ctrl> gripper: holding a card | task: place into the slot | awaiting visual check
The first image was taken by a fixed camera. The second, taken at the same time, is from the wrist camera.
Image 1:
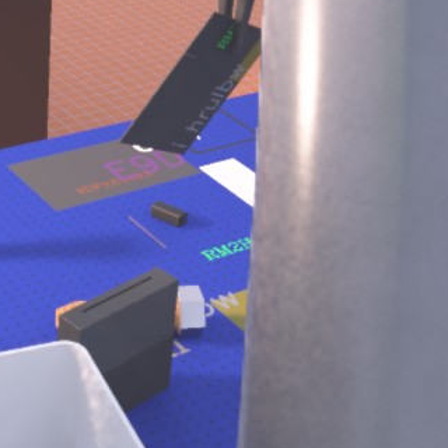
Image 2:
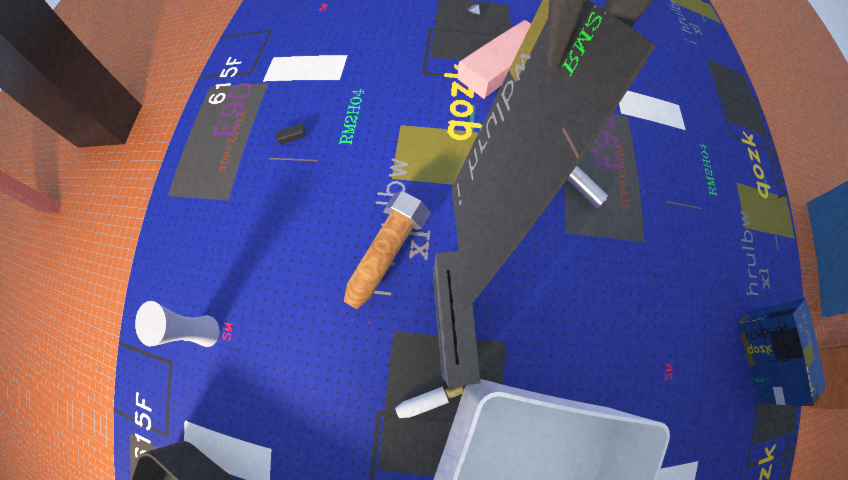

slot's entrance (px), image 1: (118, 293)
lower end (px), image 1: (151, 148)
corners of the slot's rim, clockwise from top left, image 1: (82, 310), (150, 276), (152, 277), (84, 311)
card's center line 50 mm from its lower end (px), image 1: (205, 77)
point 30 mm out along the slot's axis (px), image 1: (121, 249)
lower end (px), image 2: (458, 241)
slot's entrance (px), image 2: (453, 316)
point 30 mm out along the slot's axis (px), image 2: (457, 311)
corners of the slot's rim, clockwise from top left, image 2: (447, 270), (449, 270), (458, 362), (455, 363)
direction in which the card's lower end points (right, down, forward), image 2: [-0.30, 0.62, 0.73]
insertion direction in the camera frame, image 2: [0.01, 0.28, 0.96]
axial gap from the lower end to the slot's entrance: 86 mm
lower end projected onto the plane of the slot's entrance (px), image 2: (445, 282)
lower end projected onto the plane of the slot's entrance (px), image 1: (140, 279)

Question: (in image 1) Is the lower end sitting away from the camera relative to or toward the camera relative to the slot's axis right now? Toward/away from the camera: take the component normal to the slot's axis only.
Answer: away

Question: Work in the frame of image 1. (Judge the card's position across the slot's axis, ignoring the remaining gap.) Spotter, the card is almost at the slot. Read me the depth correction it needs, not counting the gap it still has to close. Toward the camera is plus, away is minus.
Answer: +16 mm

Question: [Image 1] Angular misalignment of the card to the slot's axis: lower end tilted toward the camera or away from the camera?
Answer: toward

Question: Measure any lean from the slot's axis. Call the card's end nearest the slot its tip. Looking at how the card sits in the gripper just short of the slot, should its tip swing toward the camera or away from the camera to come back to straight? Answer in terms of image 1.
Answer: Its tip should swing 2° away from the camera.

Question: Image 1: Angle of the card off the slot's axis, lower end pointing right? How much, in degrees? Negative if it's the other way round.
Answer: -30

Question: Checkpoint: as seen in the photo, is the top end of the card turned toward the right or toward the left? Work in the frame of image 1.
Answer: right

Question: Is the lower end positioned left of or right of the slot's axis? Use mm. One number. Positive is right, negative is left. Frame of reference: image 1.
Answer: 12

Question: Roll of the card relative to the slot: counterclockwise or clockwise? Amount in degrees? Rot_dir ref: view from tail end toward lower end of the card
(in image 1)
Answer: clockwise, 7°

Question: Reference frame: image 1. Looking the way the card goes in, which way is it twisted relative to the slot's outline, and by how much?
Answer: Clockwise, 7°
